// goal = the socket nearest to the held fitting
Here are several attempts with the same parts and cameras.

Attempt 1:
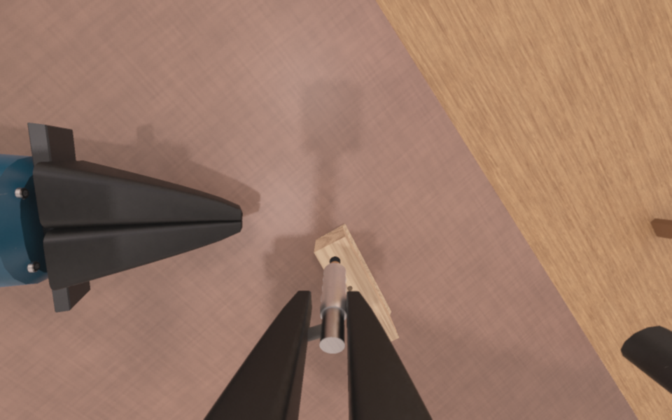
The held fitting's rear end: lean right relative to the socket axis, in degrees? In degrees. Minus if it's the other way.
-4.2

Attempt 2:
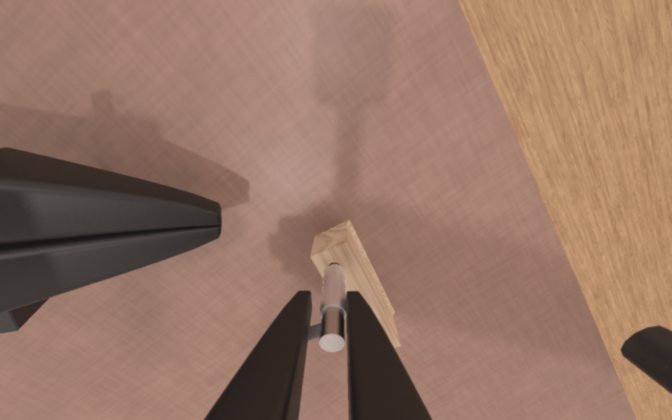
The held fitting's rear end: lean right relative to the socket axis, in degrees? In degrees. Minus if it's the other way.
0.0
